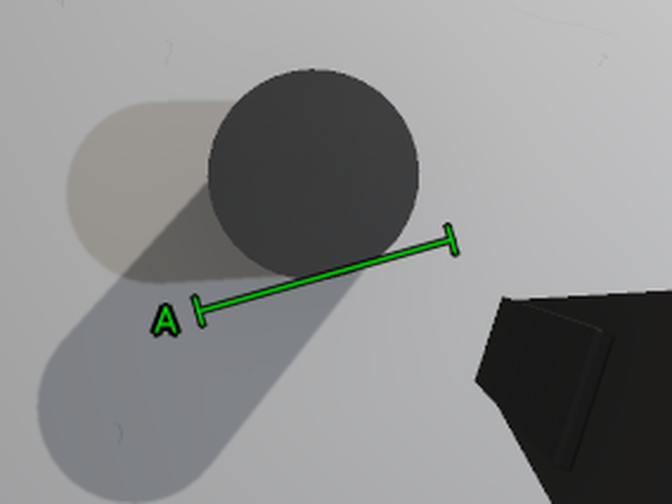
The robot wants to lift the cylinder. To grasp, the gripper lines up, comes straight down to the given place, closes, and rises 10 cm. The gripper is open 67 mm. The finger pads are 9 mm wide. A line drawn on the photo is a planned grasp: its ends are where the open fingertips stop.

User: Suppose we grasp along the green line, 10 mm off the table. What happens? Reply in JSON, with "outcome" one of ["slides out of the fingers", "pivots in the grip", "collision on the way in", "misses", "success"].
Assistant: {"outcome": "slides out of the fingers"}
